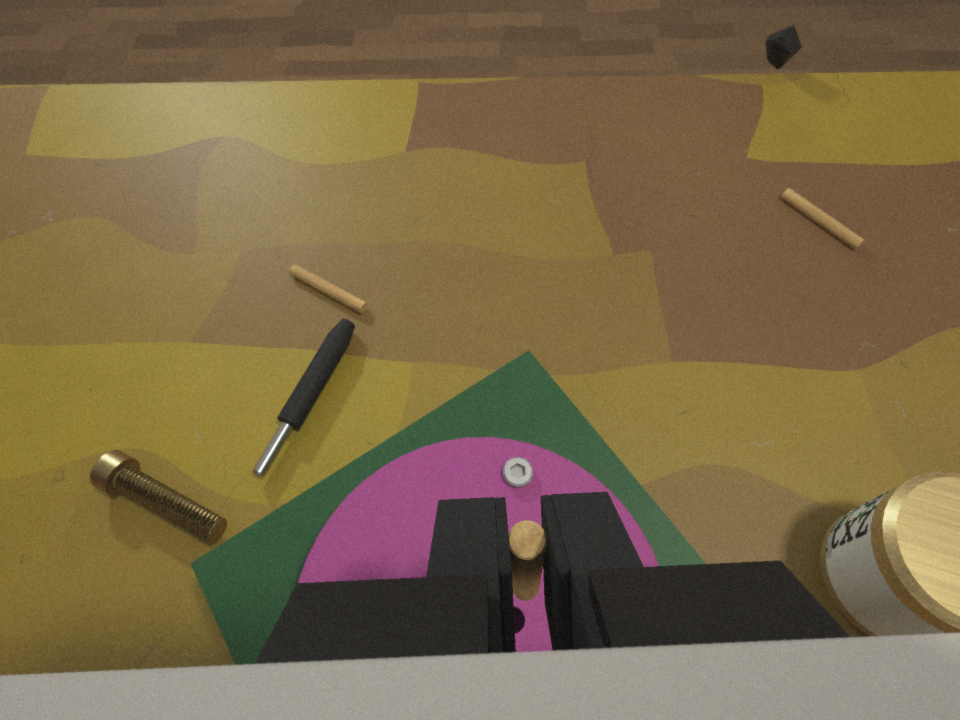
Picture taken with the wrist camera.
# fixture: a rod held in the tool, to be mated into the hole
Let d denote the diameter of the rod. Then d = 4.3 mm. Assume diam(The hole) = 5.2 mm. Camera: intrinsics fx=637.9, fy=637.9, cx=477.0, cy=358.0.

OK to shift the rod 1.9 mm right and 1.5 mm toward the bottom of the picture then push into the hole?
Not yet. That move goes the wrong way. Shift the rod 1.9 mm left and 1.5 mm toward the bottom of the picture. Then push it straight in.
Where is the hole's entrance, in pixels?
(512, 619)
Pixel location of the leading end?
(525, 586)
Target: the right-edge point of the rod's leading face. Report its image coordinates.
(539, 586)
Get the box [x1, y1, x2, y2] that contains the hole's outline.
[499, 606, 524, 633]
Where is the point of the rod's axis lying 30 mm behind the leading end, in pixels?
(527, 544)
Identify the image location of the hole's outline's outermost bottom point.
(512, 633)
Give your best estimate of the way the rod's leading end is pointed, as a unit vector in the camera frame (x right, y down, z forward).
[0.06, 0.47, 0.88]
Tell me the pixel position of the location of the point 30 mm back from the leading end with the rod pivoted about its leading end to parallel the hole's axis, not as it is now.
(531, 546)
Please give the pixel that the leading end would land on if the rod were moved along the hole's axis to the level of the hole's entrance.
(521, 611)
